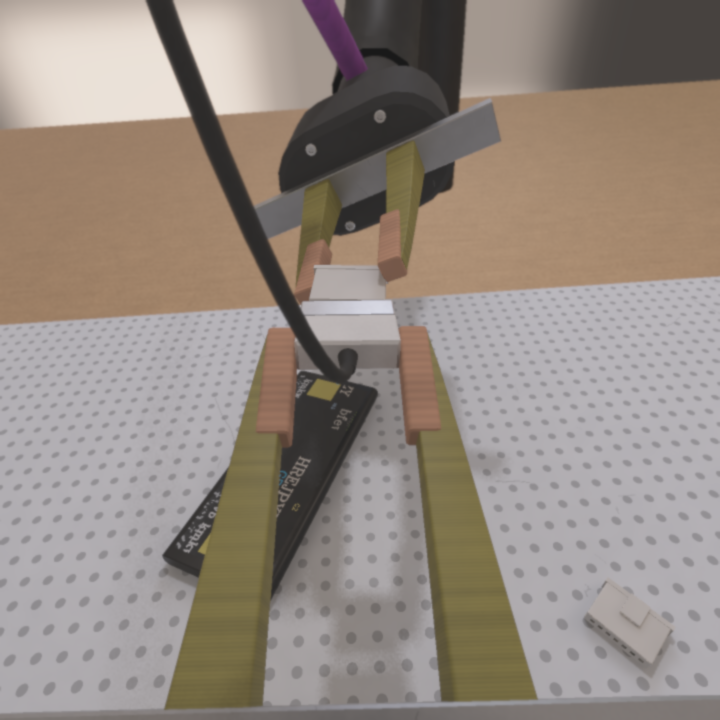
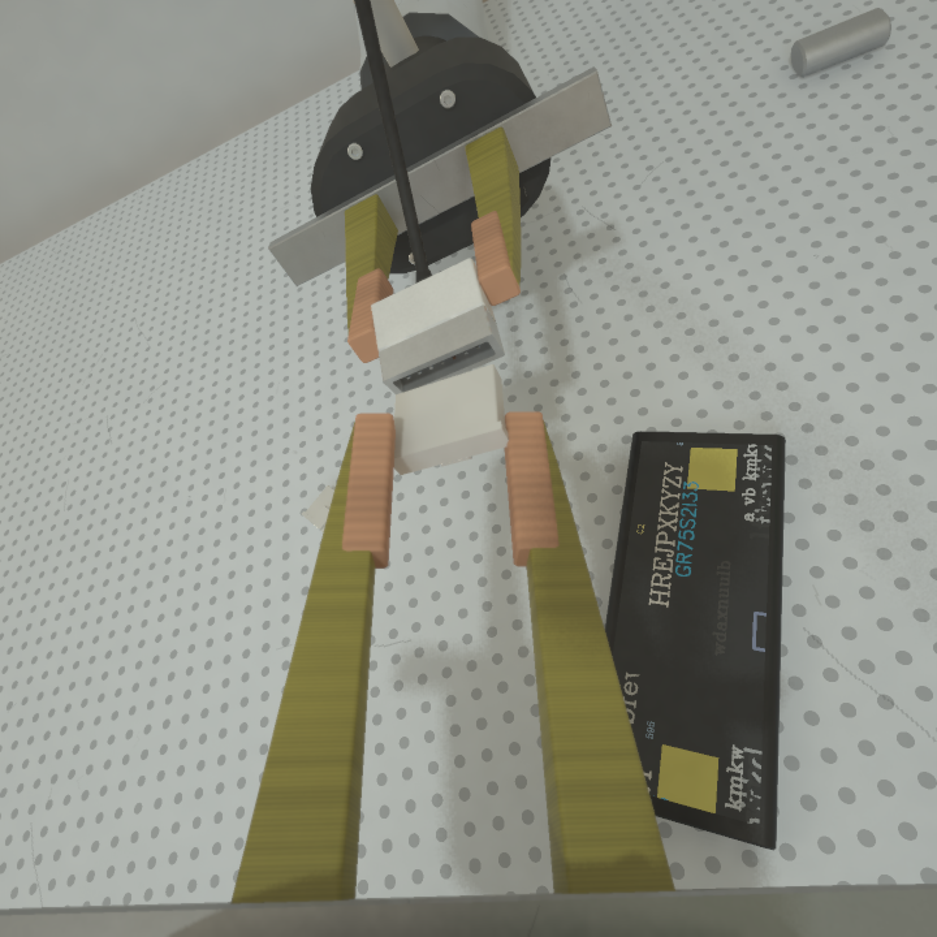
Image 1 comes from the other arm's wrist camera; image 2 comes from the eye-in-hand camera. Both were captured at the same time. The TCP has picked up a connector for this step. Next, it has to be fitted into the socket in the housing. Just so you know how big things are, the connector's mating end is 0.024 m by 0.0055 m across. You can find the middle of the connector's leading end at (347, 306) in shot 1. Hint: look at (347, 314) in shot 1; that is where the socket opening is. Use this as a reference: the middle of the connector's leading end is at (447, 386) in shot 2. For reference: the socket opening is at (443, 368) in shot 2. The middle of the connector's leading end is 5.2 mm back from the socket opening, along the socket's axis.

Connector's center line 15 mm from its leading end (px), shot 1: (350, 279)
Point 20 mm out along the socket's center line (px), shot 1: (346, 287)
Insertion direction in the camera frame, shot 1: [0.02, 0.55, -0.83]
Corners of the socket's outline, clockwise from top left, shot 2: (391, 382), (487, 341), (496, 354), (403, 393)
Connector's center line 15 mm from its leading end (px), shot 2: (448, 438)
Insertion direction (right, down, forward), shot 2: [-0.19, -0.88, 0.44]
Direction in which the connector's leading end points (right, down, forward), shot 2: [-0.02, -0.81, 0.58]
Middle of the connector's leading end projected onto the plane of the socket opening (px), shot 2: (443, 368)
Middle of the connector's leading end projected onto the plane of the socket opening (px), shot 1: (347, 314)

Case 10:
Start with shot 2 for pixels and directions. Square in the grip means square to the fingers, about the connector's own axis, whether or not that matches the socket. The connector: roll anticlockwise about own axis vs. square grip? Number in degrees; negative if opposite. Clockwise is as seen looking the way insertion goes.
24

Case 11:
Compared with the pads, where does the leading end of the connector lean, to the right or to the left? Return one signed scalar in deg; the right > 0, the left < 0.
0

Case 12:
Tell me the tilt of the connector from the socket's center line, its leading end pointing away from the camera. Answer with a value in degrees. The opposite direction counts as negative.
10

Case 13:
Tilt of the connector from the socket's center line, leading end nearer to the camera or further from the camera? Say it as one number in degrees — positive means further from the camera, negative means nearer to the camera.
10

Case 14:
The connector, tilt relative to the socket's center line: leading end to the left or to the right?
Right

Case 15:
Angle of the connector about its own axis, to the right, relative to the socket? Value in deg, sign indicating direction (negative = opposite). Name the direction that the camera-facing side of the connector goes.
1
